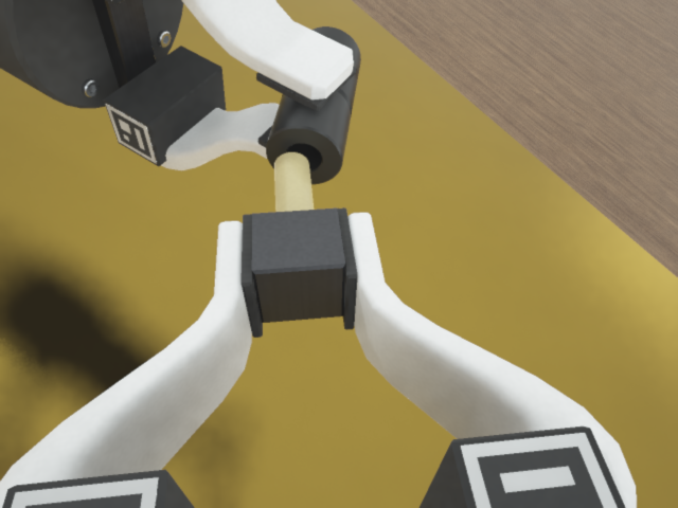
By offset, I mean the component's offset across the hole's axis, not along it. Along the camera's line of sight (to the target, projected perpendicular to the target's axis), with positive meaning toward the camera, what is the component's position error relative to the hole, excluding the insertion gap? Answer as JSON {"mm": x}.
{"mm": -1.1}
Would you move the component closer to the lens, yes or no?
Yes
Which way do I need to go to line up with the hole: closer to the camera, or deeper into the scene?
Closer to the camera.
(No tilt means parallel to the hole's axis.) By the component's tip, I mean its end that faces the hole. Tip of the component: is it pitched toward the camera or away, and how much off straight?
Away, 8°
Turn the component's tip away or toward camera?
toward
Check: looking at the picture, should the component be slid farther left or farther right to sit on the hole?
Farther right
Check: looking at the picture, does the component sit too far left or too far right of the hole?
Too far left
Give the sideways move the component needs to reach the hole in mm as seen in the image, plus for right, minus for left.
+2.2 mm
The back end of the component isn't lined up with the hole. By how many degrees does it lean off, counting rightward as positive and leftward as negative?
+12°
